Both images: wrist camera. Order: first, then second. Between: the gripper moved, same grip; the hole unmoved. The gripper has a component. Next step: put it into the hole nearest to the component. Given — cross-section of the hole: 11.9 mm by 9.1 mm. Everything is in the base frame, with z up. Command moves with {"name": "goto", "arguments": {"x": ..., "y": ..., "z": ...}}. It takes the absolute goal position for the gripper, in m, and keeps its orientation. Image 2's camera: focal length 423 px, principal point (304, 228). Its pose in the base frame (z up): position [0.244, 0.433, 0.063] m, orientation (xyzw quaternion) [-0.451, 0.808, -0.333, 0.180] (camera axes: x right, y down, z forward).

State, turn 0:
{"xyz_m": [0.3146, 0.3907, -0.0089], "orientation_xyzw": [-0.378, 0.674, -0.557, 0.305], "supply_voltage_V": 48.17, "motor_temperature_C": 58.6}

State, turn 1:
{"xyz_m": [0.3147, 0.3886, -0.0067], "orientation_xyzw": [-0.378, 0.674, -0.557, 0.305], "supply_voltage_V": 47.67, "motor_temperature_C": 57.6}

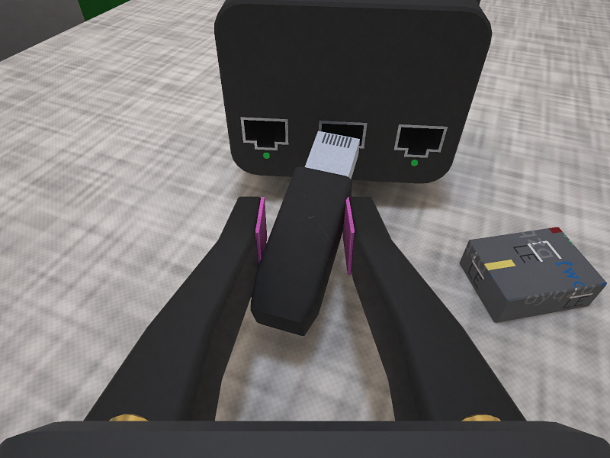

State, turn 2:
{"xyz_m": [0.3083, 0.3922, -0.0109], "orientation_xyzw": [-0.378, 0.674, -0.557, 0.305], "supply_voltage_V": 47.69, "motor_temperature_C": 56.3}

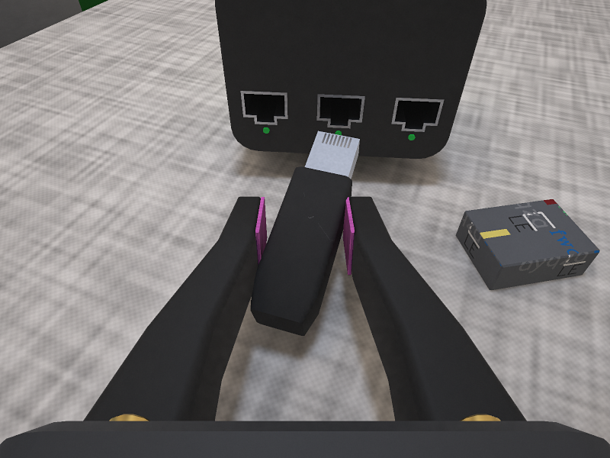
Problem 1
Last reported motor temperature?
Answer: 56.3 C

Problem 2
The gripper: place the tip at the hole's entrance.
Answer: {"name": "goto", "arguments": {"x": 0.3188, "y": 0.3845, "z": -0.0080}}

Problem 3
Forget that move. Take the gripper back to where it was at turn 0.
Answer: {"name": "goto", "arguments": {"x": 0.3146, "y": 0.3907, "z": -0.0089}}
